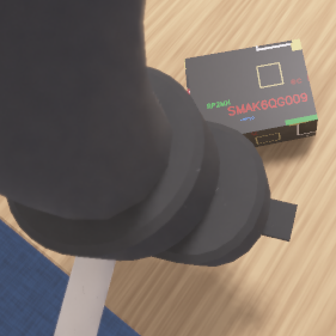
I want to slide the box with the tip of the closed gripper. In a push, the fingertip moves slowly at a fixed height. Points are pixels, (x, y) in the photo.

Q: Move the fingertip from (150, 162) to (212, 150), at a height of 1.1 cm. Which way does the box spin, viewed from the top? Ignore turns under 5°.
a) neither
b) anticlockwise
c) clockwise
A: b

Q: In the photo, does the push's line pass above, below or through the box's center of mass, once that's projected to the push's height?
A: Below it

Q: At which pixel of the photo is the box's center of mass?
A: (251, 97)
